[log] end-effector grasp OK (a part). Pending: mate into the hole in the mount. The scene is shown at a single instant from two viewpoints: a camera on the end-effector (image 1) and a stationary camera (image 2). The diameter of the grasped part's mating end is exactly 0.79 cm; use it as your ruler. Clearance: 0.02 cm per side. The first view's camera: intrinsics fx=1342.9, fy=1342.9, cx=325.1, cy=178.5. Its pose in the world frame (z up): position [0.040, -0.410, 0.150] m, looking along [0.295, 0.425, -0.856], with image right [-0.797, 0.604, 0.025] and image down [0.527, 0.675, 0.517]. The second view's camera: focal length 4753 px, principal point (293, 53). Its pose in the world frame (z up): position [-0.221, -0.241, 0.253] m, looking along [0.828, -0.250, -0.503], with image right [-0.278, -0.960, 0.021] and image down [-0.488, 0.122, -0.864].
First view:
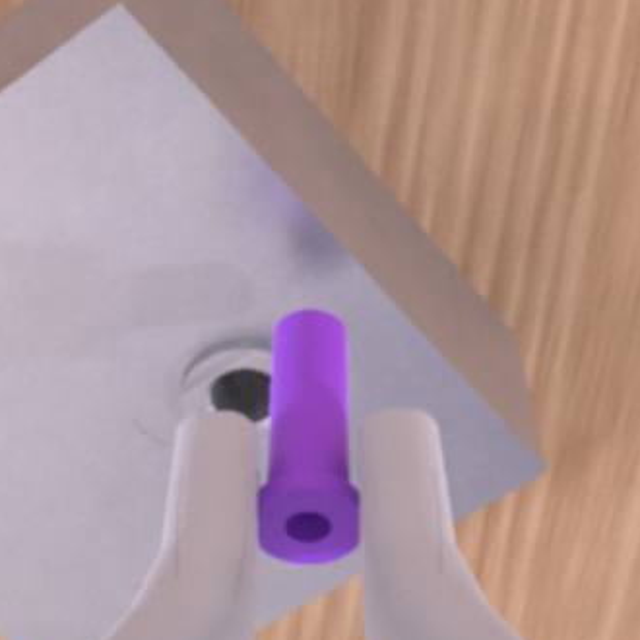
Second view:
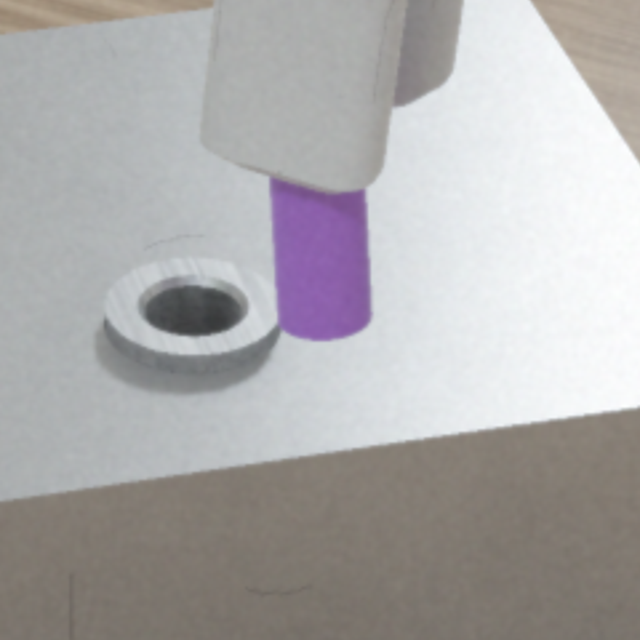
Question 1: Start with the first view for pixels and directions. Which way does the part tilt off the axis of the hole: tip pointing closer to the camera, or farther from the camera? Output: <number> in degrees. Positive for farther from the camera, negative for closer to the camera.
-5
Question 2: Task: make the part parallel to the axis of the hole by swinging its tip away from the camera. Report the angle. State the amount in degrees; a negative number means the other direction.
+5
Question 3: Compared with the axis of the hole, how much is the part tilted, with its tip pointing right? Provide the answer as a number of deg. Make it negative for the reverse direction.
+1
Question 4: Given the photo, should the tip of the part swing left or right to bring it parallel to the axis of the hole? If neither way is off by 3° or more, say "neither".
neither
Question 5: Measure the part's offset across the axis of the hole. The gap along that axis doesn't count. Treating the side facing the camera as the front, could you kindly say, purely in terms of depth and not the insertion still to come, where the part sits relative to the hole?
In front of it
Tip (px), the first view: (310, 337)
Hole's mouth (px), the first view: (245, 400)
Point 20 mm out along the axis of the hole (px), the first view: (240, 526)
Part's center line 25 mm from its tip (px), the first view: (308, 523)
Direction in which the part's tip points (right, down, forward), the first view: [0.00, -0.59, 0.81]
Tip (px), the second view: (324, 316)
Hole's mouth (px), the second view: (193, 305)
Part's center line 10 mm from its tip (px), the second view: (319, 211)
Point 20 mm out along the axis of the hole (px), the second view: (195, 105)
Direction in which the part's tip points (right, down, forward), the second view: [0.05, 0.89, 0.46]
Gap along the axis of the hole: 7 mm
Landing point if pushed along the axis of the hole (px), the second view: (322, 389)
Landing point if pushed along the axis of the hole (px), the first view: (309, 297)
